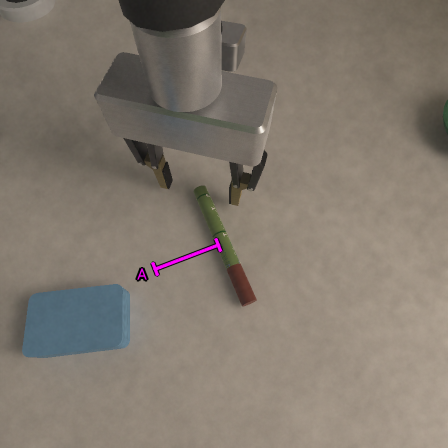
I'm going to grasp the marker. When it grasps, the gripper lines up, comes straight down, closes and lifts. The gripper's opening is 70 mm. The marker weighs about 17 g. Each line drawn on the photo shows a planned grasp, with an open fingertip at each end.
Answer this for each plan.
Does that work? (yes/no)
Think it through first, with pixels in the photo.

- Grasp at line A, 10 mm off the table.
Open fingertips: [155, 269] and [218, 245]
Way in: a finger hits the marker at [225, 245].
Answer: no
